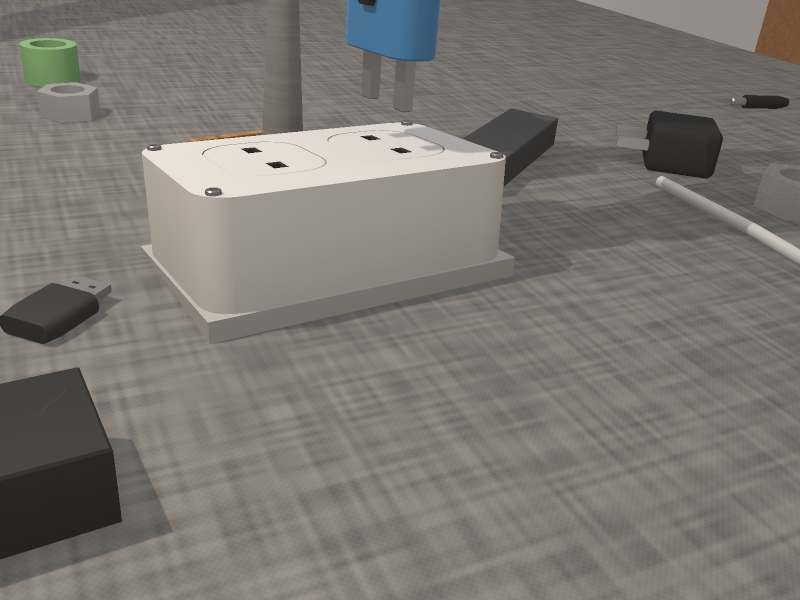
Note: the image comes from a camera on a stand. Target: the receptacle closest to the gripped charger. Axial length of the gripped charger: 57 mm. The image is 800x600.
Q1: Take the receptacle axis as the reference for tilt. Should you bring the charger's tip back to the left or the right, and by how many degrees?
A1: The right, 3°
